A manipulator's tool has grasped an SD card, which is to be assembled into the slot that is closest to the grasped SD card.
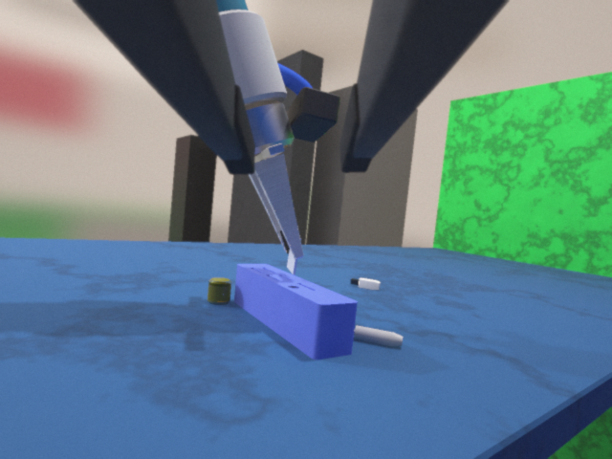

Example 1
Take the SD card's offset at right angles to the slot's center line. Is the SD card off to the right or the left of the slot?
It's off to the right.
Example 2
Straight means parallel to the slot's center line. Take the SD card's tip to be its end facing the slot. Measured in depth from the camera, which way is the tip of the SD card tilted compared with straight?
Away from the camera
